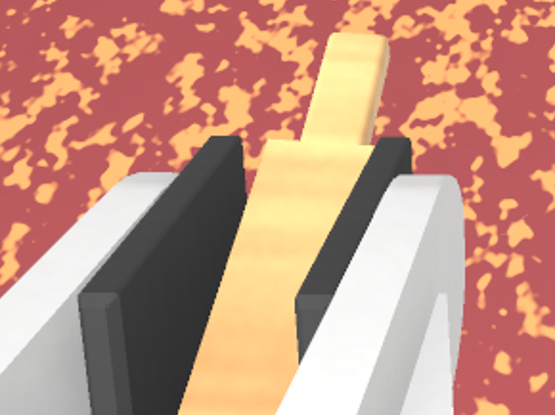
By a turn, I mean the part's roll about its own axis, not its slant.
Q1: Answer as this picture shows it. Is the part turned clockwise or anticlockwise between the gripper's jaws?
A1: Clockwise
